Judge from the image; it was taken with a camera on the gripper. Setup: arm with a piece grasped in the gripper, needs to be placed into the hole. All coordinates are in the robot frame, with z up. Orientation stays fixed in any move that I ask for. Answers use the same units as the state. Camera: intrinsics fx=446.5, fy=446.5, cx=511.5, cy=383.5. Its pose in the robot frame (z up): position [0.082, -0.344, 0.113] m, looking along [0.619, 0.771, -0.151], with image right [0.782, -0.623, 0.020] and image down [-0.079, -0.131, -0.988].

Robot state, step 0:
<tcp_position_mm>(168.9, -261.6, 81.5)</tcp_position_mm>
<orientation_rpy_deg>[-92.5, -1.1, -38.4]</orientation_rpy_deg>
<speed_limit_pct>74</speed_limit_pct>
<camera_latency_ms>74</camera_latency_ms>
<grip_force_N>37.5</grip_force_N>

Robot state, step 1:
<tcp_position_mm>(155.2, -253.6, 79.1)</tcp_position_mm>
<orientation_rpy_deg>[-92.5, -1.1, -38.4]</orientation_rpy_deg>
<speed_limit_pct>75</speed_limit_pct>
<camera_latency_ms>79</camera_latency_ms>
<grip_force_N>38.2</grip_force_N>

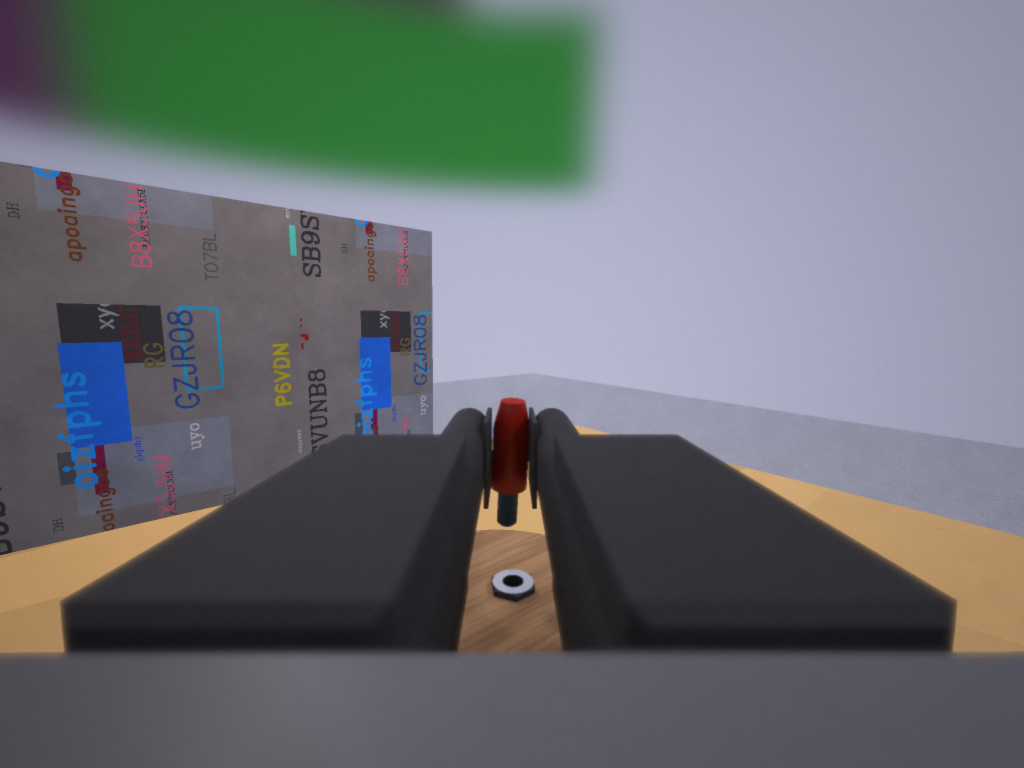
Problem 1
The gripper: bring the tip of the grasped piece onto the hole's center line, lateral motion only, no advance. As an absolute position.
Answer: (155.3, -256.7, 79.1)
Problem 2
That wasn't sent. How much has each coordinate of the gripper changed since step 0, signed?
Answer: (-13.7, 8.0, -2.4)
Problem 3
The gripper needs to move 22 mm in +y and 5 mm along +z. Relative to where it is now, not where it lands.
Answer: (0.0, 22.0, 5.0)
